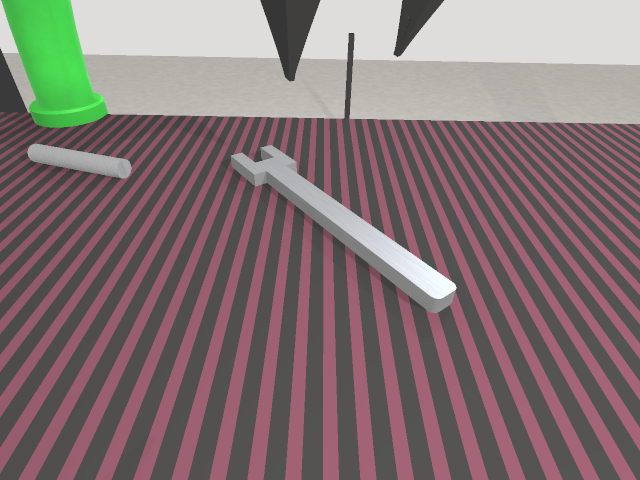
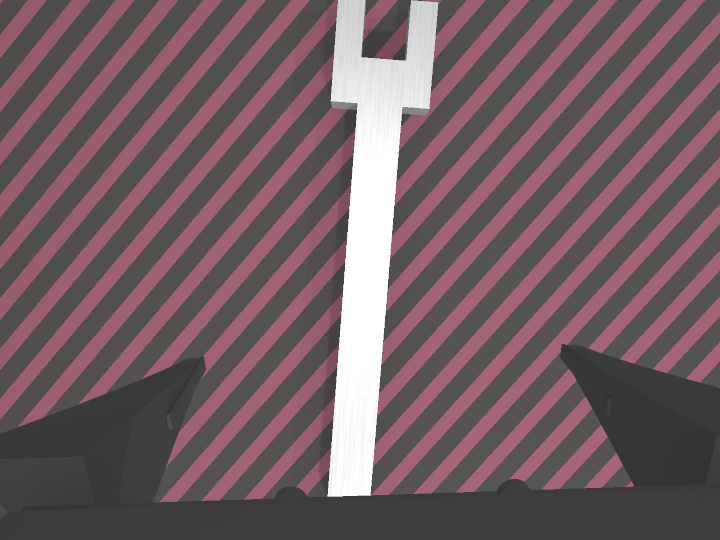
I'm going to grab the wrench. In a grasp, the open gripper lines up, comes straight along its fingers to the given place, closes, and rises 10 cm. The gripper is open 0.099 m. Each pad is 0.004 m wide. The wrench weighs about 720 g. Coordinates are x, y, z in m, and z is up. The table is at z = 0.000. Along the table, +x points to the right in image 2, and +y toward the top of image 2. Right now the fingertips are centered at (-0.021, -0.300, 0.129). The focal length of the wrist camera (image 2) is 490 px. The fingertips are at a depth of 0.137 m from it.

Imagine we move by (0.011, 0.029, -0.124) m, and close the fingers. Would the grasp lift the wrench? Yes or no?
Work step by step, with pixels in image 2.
Open fingertips: (300, 249) and (488, 242)
Their height above the table: 0.006 m
Way in: clear.
The fingers overlap it by 0.008 m from their tips.
Width at the pads: 0.023 m
Once gripped, the pads press on it about 5° from head-on.
Weight: about 720 g
Center of mass: (368, 245)
The pads can hold that.
Answer: Yes

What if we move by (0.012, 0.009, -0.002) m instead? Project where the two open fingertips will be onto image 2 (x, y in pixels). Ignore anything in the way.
(248, 329) and (600, 317)

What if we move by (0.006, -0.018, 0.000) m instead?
(226, 425) and (578, 413)

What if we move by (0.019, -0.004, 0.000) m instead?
(273, 376) and (628, 364)
